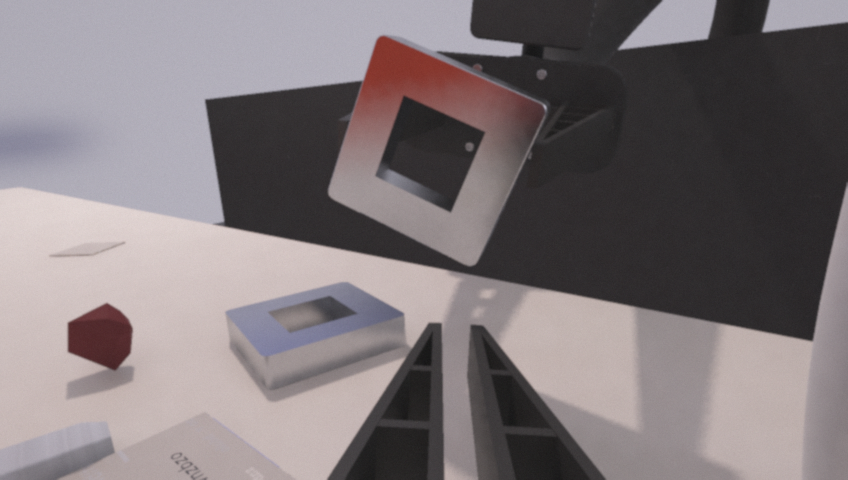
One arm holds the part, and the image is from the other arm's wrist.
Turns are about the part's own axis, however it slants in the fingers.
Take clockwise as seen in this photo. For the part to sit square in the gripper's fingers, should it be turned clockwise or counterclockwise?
counterclockwise
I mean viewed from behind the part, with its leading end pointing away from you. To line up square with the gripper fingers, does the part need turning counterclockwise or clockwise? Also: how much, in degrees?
clockwise, 17°
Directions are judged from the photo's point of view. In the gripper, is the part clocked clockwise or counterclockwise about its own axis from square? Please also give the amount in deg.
clockwise, 17°
